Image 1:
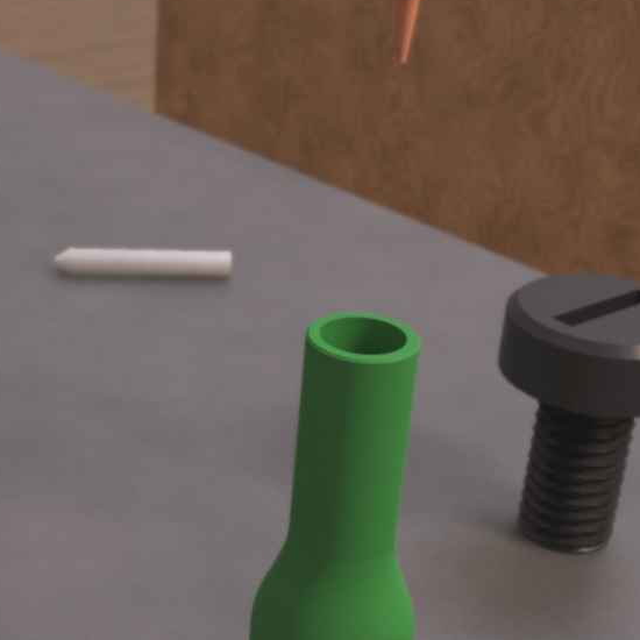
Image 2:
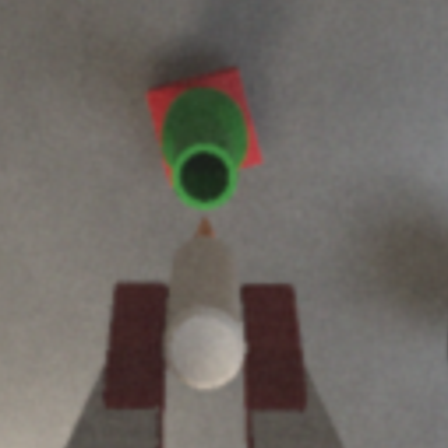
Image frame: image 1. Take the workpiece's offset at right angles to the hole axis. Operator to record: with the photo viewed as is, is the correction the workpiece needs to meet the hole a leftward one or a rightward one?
Leftward
